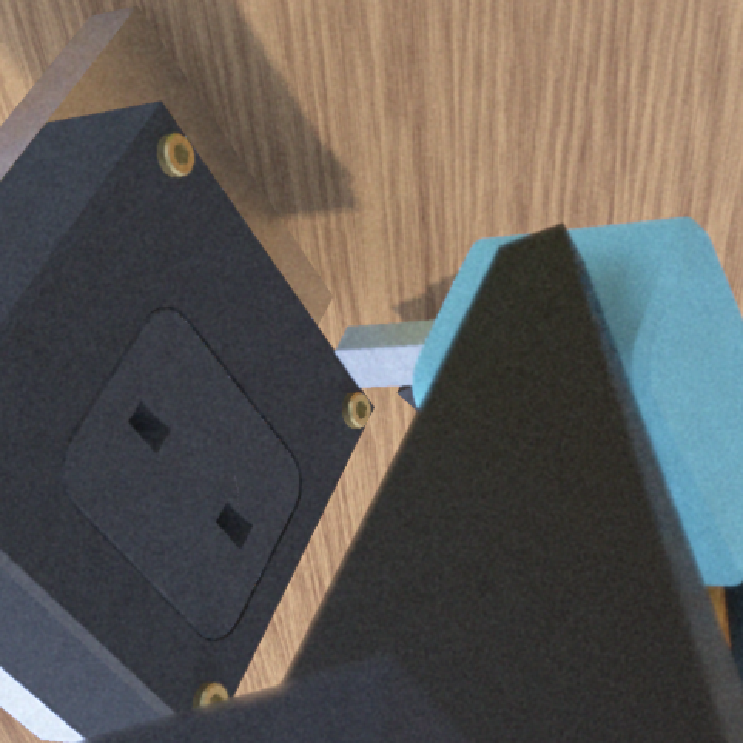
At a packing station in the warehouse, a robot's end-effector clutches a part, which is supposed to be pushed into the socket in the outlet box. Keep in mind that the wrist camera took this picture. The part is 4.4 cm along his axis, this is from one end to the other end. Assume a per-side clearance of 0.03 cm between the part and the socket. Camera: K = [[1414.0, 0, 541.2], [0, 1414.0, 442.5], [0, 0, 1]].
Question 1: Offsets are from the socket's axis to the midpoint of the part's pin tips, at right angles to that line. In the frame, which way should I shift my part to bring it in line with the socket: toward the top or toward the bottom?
bottom

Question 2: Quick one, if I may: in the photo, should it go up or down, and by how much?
Down, 6.9 mm

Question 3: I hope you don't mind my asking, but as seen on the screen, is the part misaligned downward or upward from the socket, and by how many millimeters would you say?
Upward, 6.9 mm

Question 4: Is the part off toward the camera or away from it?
toward

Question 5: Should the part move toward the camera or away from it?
away
